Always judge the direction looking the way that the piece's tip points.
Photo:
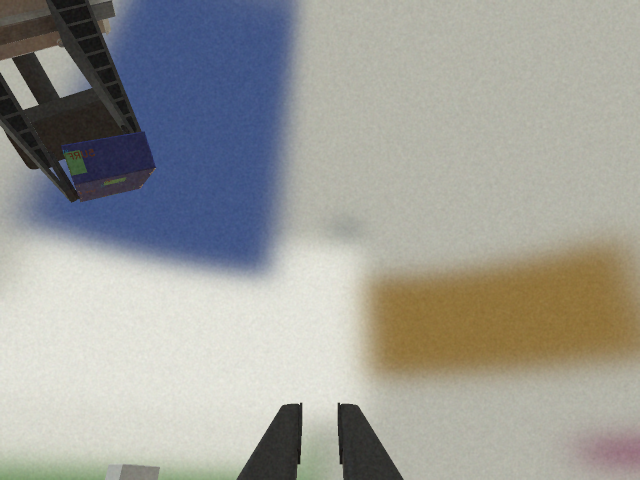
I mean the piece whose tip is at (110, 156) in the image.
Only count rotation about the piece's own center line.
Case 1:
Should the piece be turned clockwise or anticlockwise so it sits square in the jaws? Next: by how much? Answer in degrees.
11° clockwise
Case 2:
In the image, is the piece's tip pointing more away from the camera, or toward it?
Toward
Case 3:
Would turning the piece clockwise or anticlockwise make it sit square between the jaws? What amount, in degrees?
11° clockwise
